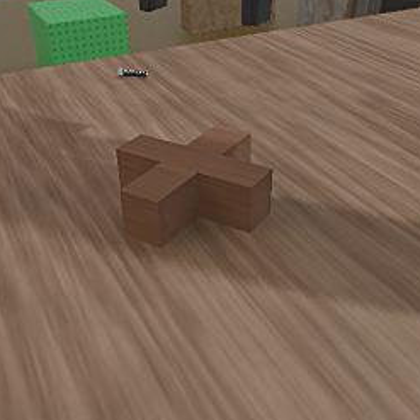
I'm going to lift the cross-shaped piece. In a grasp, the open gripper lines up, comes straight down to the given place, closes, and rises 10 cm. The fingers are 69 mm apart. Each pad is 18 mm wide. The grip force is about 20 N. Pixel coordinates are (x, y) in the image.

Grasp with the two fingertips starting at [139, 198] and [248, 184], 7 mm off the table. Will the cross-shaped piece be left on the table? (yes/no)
no
